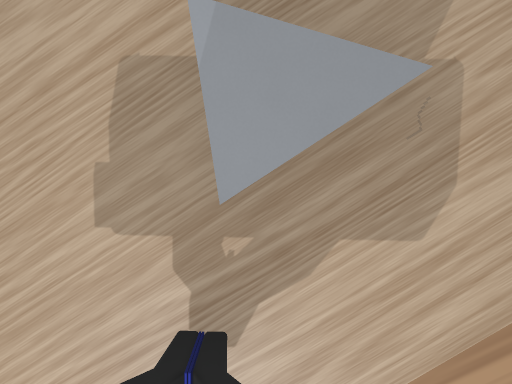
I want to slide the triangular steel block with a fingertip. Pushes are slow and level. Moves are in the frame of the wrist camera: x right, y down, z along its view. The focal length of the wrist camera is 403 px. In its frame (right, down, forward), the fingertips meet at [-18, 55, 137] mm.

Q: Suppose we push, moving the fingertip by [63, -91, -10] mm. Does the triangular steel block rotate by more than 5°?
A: Yes.
